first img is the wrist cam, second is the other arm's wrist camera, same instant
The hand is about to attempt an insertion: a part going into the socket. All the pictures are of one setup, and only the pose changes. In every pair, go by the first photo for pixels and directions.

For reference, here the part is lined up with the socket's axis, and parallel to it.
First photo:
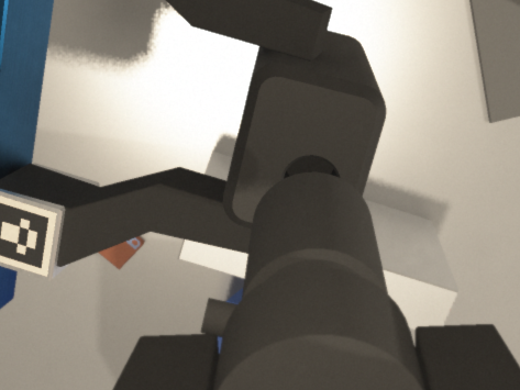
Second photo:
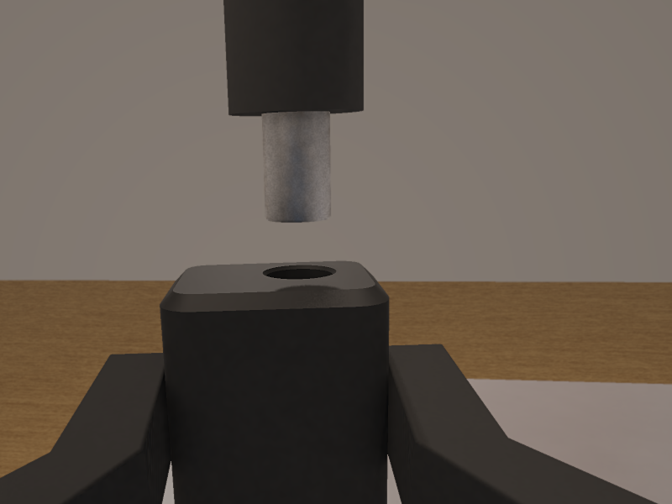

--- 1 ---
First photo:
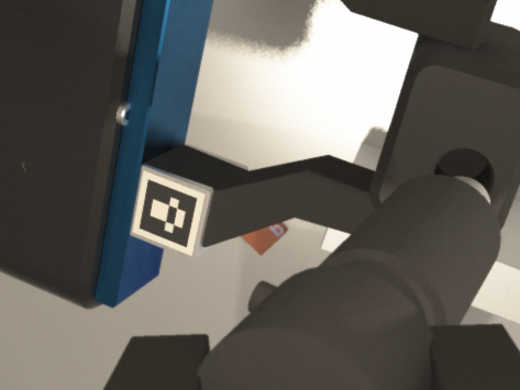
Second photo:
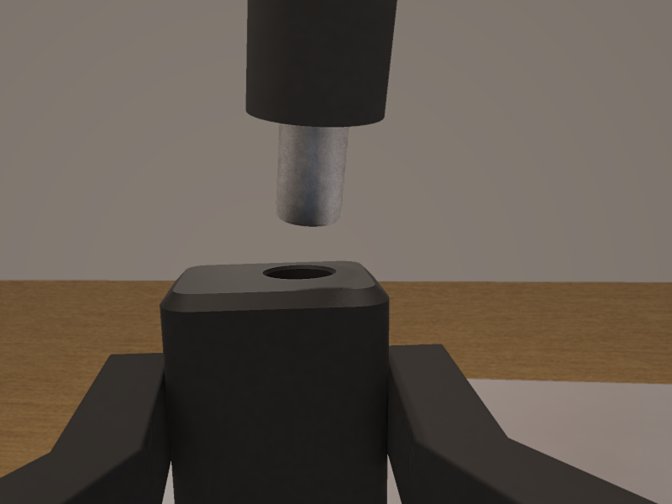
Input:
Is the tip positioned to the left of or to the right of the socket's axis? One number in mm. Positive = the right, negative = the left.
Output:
0
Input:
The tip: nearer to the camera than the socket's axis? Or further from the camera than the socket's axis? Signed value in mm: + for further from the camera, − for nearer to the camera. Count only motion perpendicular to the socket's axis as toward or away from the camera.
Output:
+2
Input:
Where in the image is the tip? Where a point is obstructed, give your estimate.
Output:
(462, 203)
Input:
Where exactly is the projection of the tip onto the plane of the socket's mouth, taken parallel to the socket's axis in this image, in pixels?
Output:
(462, 187)
